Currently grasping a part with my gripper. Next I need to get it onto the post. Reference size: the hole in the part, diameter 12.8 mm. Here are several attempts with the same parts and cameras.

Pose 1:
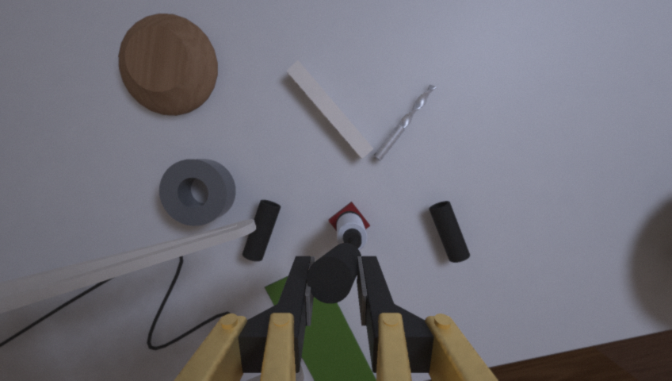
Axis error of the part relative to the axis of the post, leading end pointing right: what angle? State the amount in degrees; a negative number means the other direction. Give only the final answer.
8
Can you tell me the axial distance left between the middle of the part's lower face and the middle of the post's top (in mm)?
26.2 mm

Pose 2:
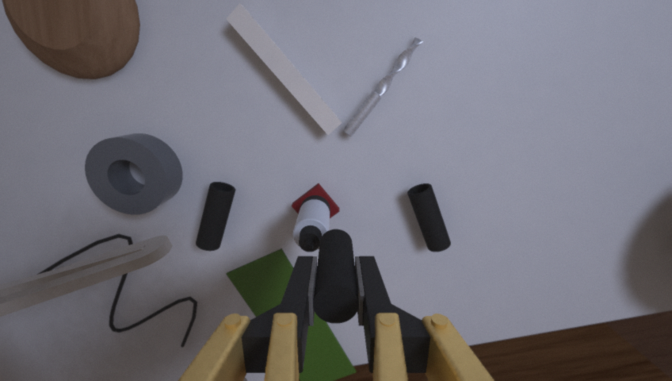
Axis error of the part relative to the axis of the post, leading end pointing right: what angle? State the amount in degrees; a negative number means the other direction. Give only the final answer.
0
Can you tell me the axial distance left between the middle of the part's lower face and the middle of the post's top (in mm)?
0.1 mm

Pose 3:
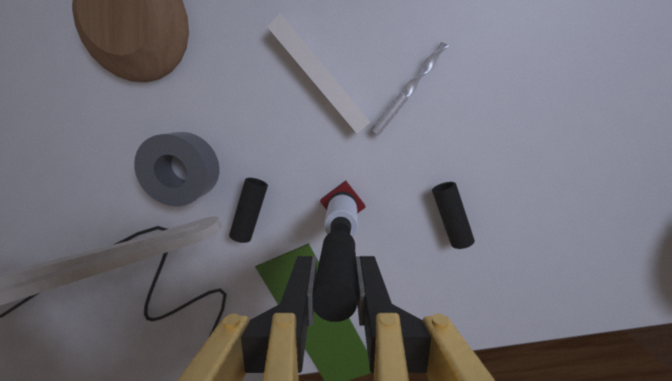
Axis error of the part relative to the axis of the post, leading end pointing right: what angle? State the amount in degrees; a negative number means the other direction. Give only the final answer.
0
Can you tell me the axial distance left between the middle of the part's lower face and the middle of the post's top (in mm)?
9.7 mm

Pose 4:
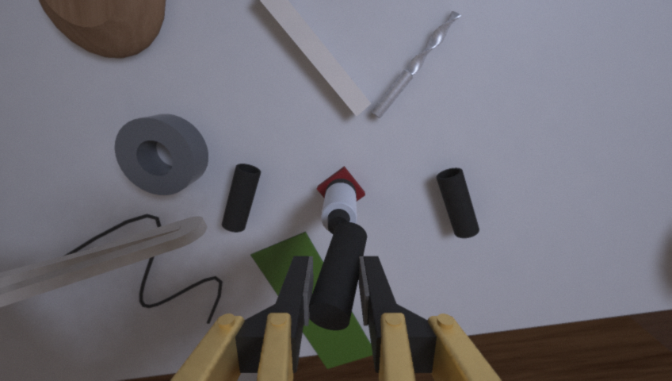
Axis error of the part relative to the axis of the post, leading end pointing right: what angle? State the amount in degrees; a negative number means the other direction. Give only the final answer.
10
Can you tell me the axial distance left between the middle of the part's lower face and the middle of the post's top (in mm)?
2.4 mm

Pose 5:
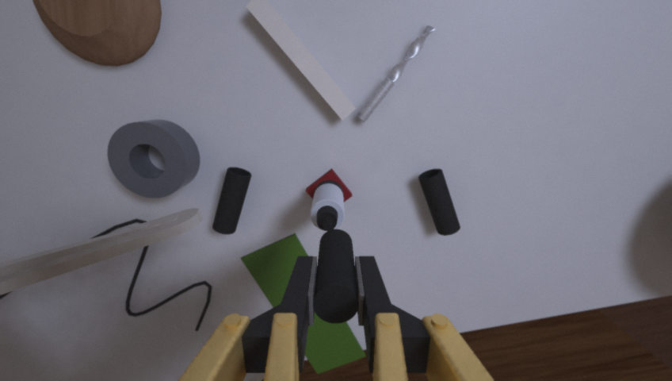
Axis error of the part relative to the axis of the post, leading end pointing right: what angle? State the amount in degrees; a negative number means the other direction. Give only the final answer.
0
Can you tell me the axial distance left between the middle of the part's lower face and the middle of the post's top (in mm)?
8.9 mm

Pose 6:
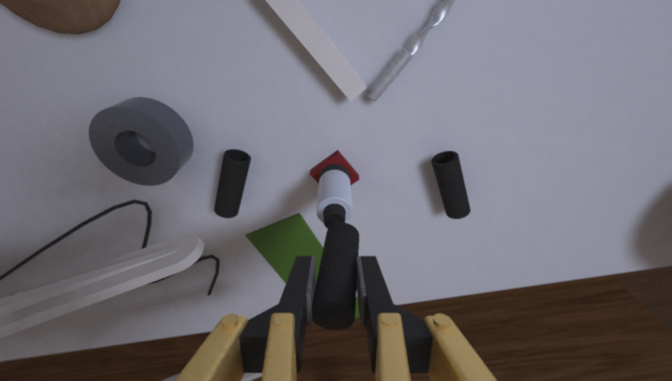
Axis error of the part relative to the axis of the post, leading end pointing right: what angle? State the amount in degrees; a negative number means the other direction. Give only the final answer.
6
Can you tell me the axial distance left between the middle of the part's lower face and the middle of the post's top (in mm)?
3.4 mm

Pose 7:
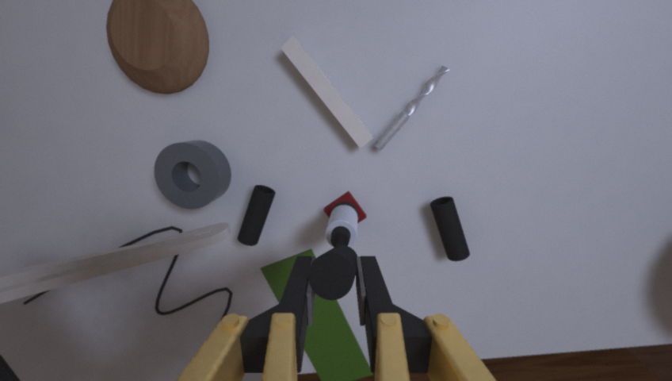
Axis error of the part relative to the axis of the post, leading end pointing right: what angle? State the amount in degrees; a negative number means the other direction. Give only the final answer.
5
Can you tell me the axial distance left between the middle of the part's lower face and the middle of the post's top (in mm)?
20.5 mm
